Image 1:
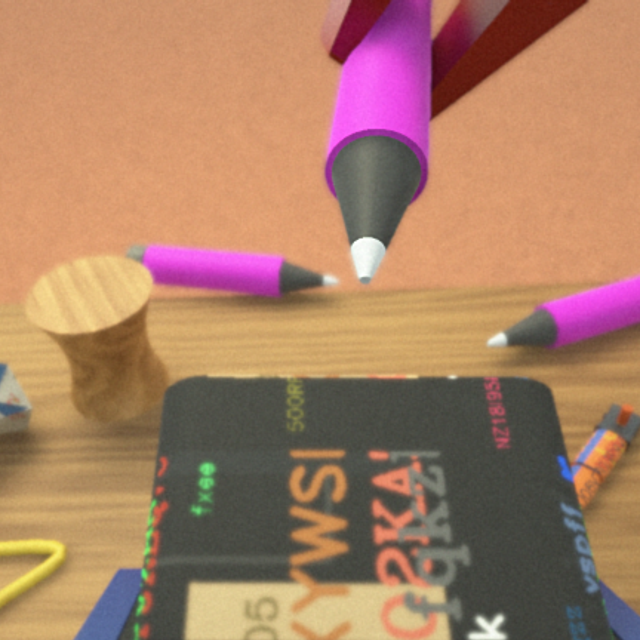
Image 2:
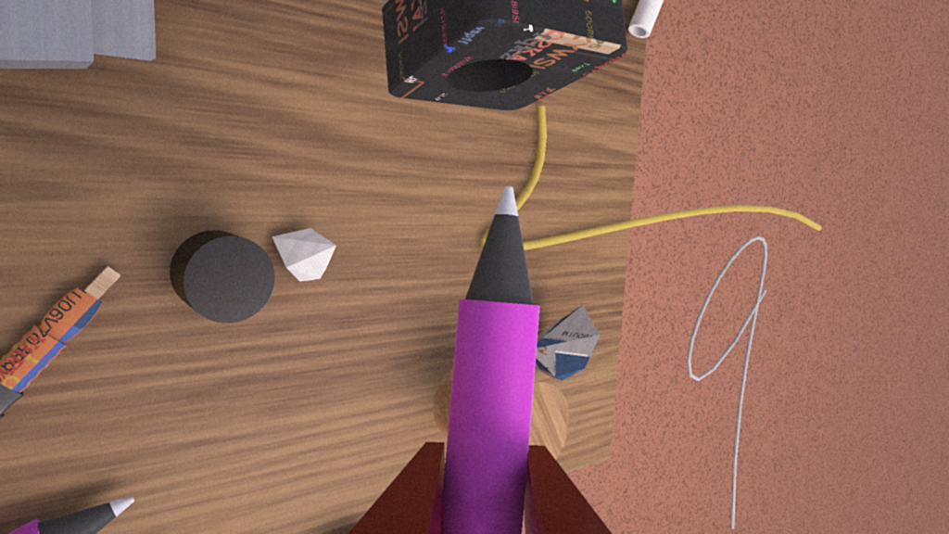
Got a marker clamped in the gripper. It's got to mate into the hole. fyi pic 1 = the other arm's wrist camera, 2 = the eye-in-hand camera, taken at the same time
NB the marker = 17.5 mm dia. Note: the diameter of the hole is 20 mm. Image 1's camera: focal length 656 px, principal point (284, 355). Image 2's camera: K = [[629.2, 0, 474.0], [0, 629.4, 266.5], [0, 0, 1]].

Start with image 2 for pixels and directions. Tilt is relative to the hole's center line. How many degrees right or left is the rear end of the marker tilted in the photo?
10° left.
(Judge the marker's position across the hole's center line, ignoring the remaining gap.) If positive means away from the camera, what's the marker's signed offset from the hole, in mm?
-5 mm
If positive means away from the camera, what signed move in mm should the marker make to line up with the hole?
+5 mm
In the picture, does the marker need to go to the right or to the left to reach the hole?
It needs to go to the left.
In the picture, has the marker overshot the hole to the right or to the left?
It has overshot to the right.
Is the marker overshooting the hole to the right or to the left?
right
